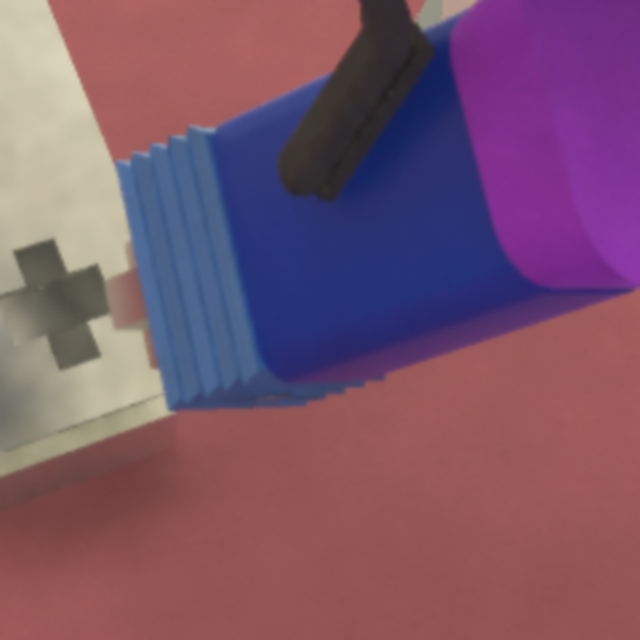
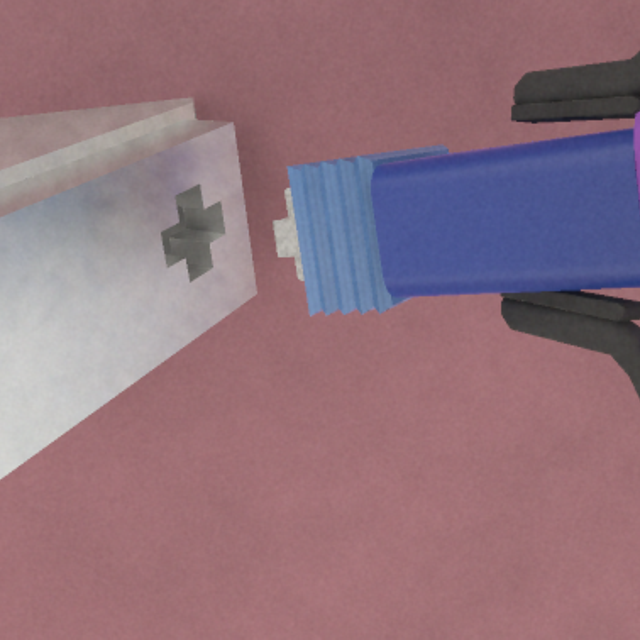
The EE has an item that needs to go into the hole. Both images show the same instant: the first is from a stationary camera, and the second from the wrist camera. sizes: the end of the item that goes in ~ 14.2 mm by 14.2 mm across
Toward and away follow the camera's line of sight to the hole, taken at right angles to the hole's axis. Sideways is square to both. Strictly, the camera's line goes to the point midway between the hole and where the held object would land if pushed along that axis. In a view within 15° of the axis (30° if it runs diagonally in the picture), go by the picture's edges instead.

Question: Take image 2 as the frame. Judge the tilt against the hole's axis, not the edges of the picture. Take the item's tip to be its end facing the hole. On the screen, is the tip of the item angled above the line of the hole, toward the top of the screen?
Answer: No
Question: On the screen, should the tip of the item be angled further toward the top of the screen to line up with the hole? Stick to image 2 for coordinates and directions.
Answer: Yes
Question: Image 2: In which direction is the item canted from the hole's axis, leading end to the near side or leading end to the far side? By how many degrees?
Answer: 3 degrees to the far side
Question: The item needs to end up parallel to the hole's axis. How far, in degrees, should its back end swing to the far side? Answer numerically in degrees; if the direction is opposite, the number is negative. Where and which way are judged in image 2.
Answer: 3
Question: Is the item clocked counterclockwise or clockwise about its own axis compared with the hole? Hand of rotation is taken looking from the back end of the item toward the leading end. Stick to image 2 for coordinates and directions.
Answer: Clockwise
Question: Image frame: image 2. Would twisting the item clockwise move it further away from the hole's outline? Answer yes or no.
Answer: Yes
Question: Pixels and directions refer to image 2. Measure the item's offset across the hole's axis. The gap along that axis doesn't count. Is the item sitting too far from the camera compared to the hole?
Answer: Yes
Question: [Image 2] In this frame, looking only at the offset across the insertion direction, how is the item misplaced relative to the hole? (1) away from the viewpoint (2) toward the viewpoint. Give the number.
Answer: 1
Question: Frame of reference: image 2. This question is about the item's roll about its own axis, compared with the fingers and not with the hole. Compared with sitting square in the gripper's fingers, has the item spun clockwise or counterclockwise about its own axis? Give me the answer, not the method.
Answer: Counterclockwise
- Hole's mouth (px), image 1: (57, 303)
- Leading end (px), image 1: (154, 306)
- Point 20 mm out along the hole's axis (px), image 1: (150, 255)
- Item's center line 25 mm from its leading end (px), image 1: (326, 238)
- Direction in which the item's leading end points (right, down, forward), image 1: [-0.56, 0.33, 0.76]
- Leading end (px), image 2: (300, 232)
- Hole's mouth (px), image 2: (194, 233)
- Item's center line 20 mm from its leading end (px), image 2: (417, 221)
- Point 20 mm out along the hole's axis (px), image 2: (300, 248)
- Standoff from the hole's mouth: 17 mm
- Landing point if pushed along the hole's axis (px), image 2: (214, 220)
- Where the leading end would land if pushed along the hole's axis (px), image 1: (75, 344)
